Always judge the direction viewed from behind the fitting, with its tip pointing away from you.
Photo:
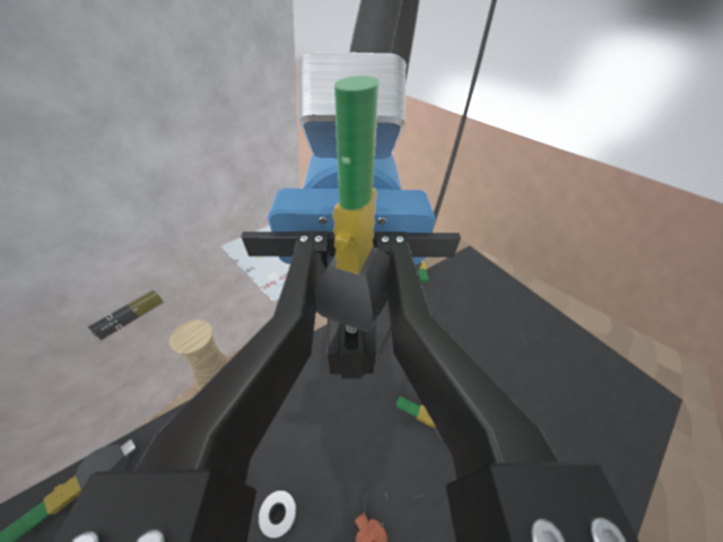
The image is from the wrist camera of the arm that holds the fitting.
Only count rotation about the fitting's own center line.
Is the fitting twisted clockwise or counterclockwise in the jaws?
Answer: clockwise
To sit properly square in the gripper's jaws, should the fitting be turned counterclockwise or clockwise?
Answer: counterclockwise
